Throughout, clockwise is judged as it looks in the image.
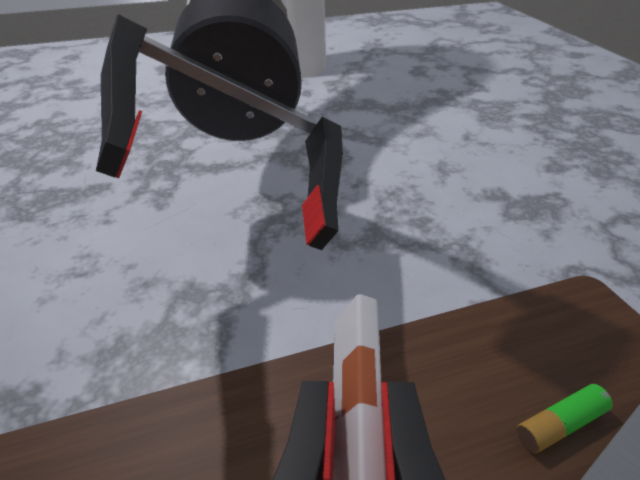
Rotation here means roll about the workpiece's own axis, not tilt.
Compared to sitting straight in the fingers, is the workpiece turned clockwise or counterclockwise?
clockwise
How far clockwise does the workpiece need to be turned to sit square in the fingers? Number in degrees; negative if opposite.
-28.1
